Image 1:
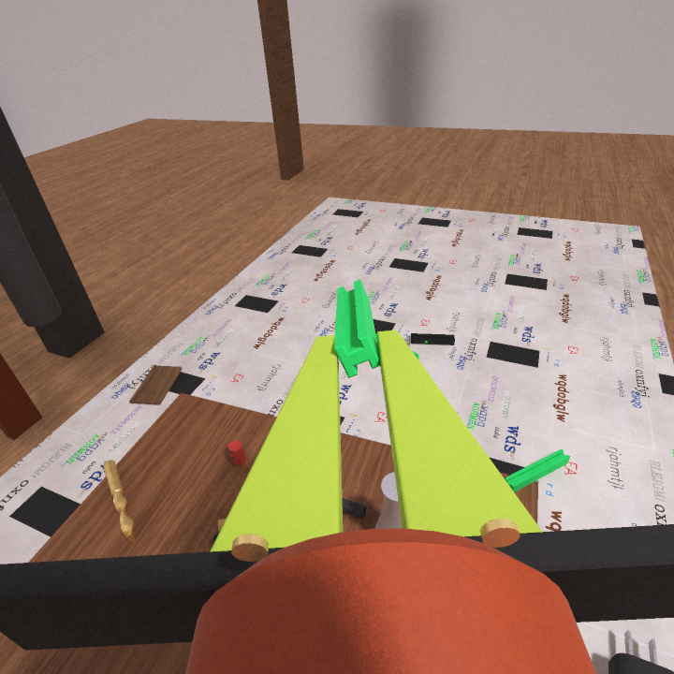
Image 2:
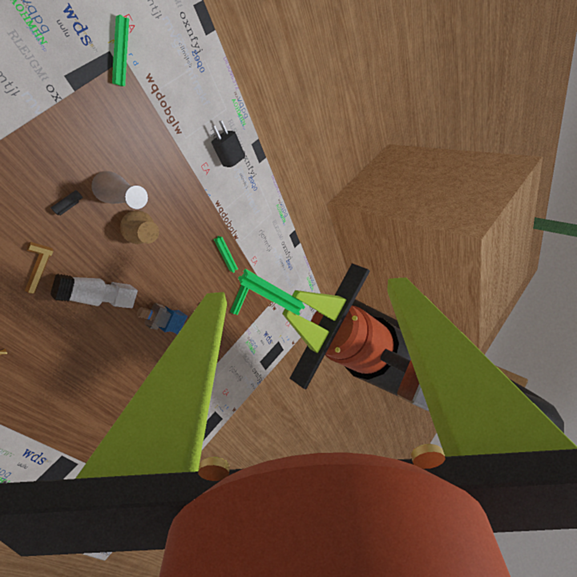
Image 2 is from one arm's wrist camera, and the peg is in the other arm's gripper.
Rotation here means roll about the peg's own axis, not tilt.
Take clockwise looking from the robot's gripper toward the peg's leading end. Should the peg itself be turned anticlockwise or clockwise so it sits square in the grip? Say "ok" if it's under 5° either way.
clockwise

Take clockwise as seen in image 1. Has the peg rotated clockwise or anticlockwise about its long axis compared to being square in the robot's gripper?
anticlockwise

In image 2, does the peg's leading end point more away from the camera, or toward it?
toward
